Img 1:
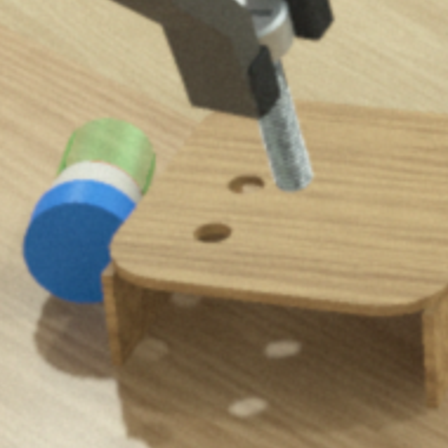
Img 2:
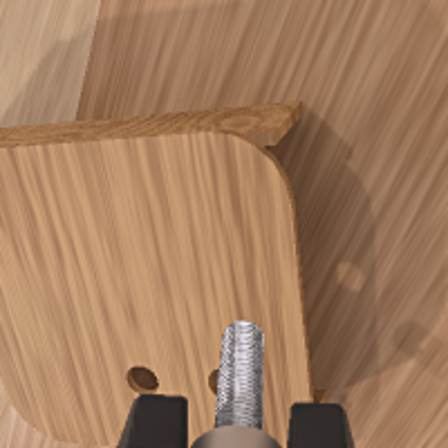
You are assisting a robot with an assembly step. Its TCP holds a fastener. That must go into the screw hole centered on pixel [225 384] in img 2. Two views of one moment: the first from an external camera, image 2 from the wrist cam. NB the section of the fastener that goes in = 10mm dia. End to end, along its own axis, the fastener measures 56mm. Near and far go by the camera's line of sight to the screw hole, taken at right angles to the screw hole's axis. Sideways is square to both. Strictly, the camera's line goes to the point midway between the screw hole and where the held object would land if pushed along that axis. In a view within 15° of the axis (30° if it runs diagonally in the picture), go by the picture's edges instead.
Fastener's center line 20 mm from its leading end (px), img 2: (240, 386)

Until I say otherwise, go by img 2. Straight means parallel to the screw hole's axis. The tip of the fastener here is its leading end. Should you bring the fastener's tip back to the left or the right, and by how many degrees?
The right, 14°

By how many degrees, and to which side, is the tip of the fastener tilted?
14° to the left
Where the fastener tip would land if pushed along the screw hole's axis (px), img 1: (302, 284)

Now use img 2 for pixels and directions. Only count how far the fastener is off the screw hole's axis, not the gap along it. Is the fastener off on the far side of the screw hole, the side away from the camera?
No

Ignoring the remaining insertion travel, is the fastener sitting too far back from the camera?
No.
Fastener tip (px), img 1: (294, 180)
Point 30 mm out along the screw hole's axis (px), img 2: (191, 442)
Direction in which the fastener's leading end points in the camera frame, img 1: [0.19, 0.75, 0.63]
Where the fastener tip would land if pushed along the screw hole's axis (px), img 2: (277, 281)
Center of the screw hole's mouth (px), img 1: (212, 232)
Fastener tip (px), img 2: (243, 338)
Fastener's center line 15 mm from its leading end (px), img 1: (282, 137)
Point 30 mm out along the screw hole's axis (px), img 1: (203, 136)

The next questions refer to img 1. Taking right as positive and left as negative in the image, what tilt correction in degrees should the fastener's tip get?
-8°

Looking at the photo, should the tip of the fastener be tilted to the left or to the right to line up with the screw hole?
To the left.
